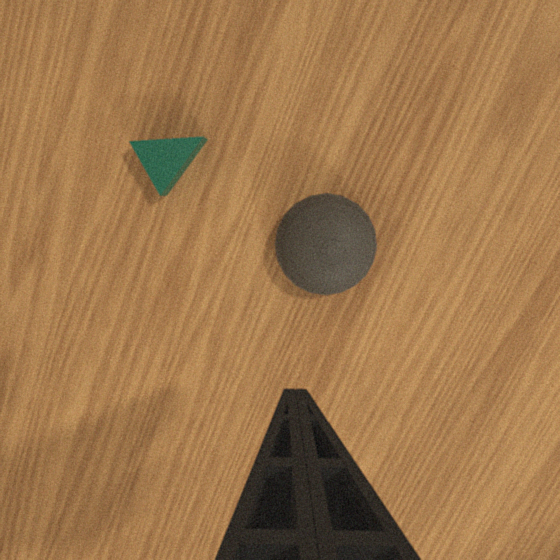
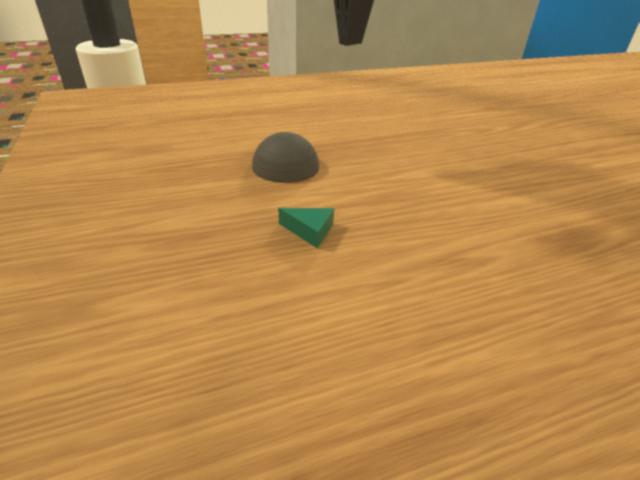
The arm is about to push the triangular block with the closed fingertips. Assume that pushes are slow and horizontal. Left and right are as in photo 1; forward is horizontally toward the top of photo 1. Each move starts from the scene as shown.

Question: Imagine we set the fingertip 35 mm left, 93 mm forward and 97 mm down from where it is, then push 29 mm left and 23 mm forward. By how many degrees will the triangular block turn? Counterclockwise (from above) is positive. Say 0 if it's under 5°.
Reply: 56

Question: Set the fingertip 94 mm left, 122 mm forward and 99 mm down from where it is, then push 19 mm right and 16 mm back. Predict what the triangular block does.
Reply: It slides, and turns counterclockwise by about 35° (seen from above).

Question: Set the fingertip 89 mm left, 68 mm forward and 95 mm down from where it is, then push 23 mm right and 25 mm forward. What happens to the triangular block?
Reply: It slides, and turns counterclockwise by about 40° (seen from above).

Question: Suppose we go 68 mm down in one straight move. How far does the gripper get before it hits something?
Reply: All the way

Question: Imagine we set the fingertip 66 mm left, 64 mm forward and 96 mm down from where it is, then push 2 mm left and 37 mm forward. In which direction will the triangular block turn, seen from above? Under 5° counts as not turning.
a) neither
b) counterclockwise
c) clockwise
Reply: c

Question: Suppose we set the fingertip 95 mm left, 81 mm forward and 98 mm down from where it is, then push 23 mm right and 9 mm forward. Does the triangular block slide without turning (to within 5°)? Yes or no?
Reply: No

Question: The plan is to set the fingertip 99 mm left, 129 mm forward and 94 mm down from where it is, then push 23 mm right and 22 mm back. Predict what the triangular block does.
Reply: It slides, and turns counterclockwise by about 30° (seen from above).

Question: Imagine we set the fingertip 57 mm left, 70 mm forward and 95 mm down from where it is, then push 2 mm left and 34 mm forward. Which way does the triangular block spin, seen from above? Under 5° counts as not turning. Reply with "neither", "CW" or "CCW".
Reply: CCW

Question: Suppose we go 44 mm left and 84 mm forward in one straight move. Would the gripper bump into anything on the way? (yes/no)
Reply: no
